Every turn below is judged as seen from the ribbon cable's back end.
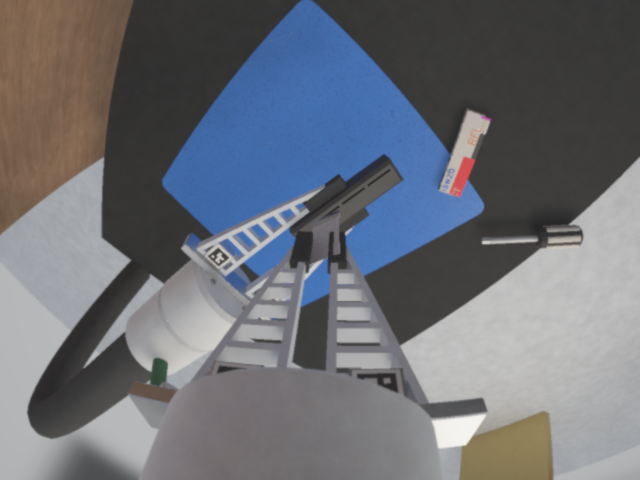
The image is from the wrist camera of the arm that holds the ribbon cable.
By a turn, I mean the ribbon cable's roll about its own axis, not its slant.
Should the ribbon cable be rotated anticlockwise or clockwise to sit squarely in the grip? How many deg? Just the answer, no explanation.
clockwise, 27°
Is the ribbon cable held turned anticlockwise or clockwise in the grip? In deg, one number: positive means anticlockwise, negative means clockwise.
27
